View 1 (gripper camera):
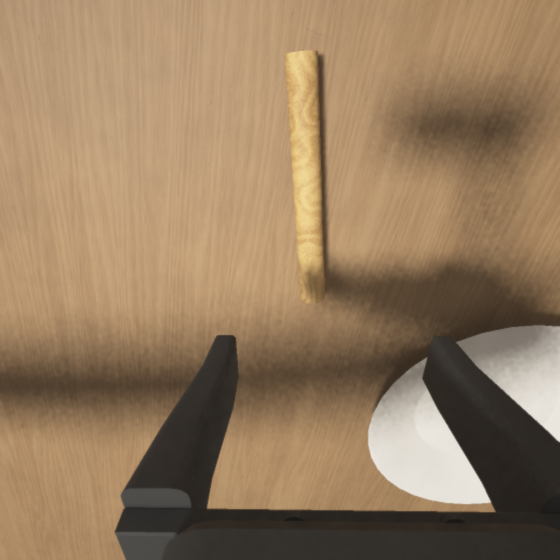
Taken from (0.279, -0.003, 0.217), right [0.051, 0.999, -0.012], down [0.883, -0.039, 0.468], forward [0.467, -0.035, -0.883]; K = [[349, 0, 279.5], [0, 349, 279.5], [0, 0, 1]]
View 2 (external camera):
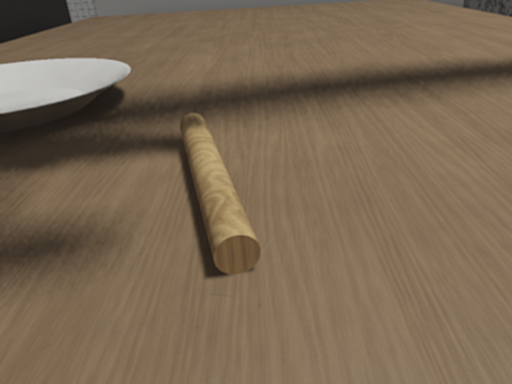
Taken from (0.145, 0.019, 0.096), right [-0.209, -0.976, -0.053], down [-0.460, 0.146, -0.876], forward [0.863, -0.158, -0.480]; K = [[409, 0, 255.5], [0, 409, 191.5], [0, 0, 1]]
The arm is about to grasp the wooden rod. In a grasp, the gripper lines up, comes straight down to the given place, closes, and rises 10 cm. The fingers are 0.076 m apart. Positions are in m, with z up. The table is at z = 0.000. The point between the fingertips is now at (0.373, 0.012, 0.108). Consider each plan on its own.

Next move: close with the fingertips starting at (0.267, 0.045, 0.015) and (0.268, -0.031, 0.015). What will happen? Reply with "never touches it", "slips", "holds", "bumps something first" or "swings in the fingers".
slips

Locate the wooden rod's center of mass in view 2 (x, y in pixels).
(208, 170)

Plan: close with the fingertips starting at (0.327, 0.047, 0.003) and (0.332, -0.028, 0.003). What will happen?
It's held firmly, and lifts cleanly.

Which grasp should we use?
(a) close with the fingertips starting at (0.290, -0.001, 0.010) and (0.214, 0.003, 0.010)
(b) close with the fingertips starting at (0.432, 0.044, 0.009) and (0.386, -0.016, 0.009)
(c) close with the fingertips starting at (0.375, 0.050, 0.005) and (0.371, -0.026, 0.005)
(c)

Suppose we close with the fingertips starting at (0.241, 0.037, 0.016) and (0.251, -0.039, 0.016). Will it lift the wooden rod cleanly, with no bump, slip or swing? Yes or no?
No

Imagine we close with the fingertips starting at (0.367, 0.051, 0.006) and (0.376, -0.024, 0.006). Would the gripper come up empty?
No.

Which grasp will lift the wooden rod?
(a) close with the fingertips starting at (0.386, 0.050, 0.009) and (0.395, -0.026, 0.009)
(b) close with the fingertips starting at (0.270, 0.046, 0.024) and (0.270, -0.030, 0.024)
(a)
